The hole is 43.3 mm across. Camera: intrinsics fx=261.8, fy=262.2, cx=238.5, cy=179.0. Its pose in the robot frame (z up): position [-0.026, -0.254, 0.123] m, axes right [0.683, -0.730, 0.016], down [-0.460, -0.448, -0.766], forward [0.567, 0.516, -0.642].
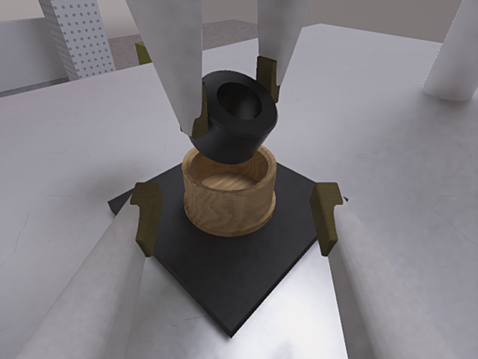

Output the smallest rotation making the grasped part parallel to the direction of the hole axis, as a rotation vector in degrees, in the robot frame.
[-28, 1, 0]

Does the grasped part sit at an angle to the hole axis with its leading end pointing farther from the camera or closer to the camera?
farther

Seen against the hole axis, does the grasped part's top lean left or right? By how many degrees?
19 degrees right

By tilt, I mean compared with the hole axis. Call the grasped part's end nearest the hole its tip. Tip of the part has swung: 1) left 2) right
1

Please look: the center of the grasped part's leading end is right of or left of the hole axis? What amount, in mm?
3 mm left

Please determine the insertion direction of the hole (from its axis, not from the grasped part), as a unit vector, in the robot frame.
[0.00, 0.00, -1.00]

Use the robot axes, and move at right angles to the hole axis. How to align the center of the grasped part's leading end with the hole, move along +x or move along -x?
+x

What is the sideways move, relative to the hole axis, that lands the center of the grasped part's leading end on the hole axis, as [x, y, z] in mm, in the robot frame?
[1.1, -2.5, 0.0]

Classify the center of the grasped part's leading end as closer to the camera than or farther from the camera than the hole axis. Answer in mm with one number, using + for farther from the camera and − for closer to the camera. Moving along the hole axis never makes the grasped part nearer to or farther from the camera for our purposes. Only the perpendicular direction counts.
1

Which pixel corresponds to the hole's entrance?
(229, 161)

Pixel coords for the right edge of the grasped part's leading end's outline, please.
(258, 139)

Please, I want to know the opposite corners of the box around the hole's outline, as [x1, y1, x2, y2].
[189, 140, 268, 187]

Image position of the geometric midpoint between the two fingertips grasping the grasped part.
(234, 115)

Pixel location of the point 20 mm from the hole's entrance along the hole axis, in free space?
(229, 129)

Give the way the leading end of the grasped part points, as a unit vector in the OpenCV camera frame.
[-0.35, 0.46, 0.82]

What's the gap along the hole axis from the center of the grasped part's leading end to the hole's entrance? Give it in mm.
18 mm

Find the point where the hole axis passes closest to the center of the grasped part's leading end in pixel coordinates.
(229, 133)
